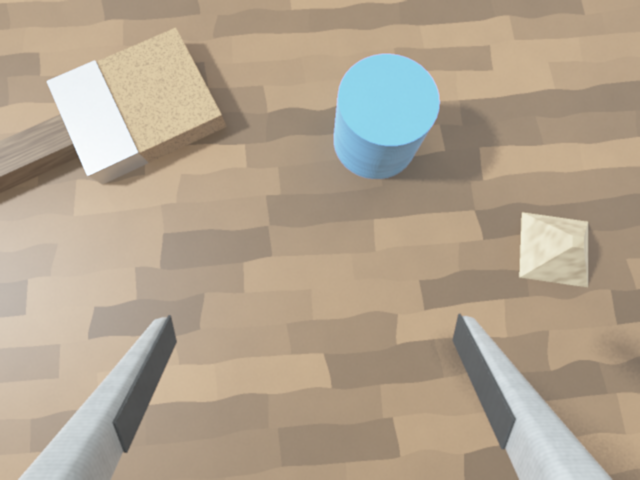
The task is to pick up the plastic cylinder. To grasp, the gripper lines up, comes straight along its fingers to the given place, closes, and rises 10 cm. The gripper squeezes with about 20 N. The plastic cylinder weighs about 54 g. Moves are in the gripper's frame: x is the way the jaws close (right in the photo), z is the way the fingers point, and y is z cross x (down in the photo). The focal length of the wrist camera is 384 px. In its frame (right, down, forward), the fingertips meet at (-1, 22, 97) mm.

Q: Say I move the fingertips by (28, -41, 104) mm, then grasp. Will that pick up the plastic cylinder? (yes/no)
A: yes
